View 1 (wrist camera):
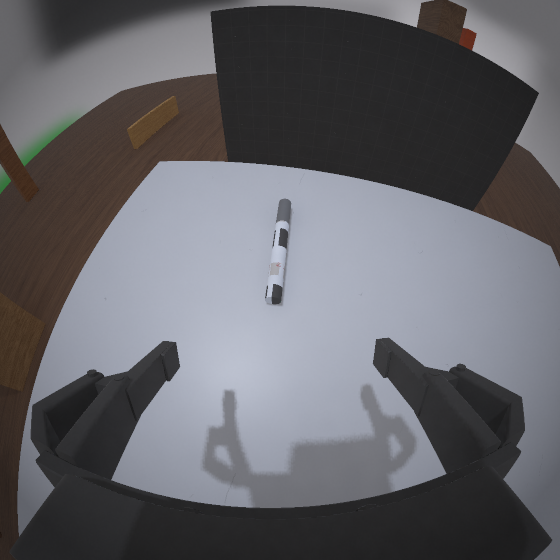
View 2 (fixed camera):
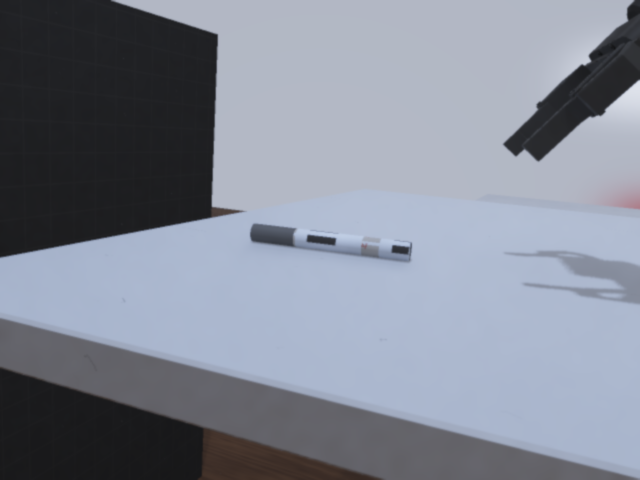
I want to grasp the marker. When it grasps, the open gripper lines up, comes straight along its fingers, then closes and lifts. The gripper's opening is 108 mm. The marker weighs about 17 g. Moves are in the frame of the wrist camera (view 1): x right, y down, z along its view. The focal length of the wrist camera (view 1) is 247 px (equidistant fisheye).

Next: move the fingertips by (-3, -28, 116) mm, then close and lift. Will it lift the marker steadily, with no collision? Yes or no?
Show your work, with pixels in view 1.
Open fingertips: (220, 293) and (329, 291)
Their height above the table: 10 mm
Way in: clear.
The fingers overlap it by 9 mm from their tips.
Width at the pads: 15 mm
Once gripped, the pads press on it head-on.
Weight: about 17 g
Center of mass: (279, 244)
The pads can hold that.
Answer: Yes
